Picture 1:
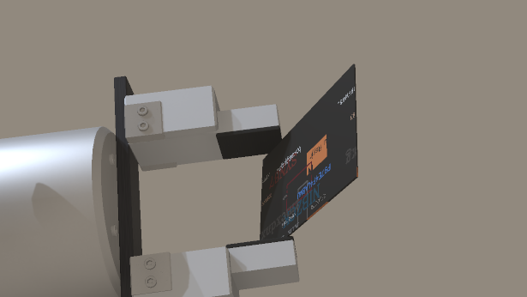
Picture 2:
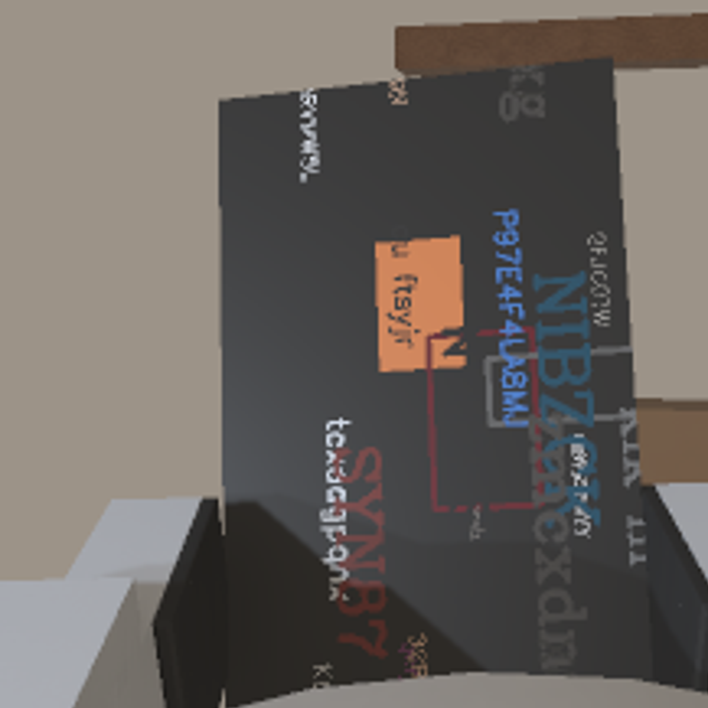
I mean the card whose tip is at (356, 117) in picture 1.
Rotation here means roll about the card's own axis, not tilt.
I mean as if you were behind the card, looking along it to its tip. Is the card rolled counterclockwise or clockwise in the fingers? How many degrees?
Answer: counterclockwise, 8°
